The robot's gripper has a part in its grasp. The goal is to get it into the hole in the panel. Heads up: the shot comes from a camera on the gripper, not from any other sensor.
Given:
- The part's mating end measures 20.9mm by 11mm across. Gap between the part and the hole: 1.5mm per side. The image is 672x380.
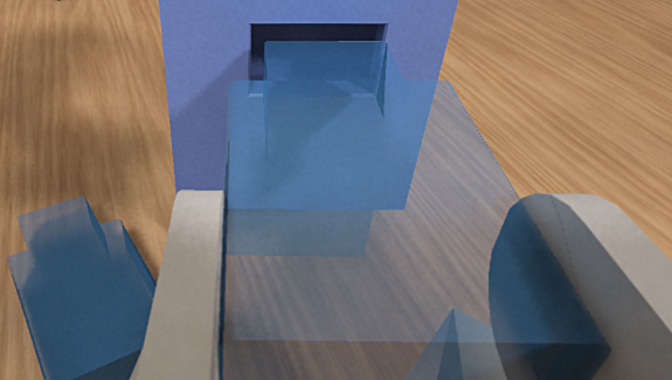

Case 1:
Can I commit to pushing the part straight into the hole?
Yes. It's lined up and straight, so push it straight in.

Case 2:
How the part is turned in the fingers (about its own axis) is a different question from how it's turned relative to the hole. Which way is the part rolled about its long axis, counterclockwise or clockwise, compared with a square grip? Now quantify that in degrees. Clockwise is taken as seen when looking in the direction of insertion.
0 degrees

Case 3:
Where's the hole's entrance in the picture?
(314, 61)

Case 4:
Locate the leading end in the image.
(321, 68)

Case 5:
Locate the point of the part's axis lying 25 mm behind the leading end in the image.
(341, 148)

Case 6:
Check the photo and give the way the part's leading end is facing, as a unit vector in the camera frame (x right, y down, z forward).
[0.02, -0.63, 0.78]

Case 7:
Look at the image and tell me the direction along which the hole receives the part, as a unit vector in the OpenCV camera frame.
[0.02, -0.63, 0.77]

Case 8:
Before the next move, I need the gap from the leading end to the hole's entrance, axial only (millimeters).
3.3

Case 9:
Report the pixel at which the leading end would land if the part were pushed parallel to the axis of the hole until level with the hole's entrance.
(319, 60)

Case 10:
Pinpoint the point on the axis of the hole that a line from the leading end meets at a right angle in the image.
(316, 69)
